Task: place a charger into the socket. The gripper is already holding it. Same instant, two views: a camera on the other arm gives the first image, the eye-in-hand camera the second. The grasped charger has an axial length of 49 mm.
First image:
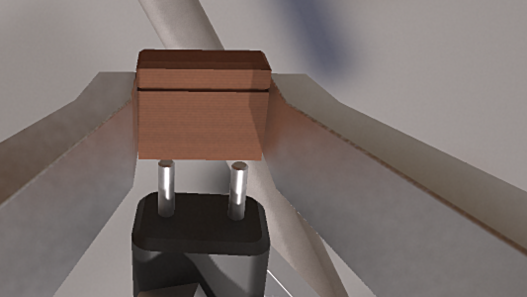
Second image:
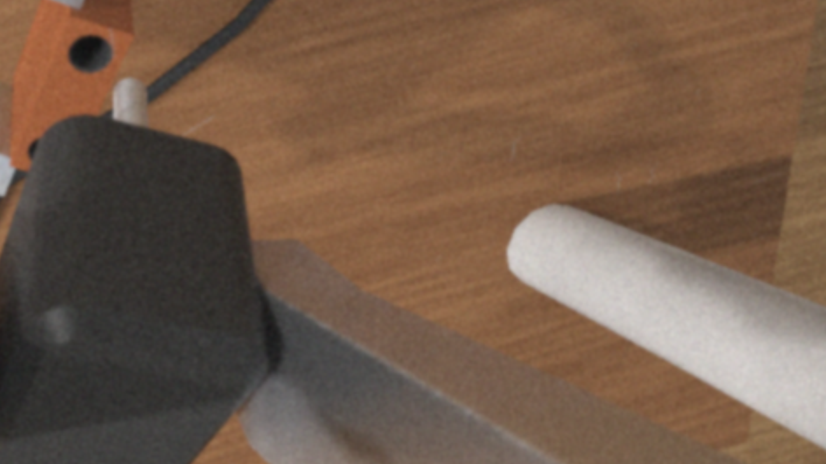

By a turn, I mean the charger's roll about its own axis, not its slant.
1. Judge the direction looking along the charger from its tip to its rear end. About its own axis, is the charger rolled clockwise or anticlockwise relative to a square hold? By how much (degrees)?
Anticlockwise, 16°
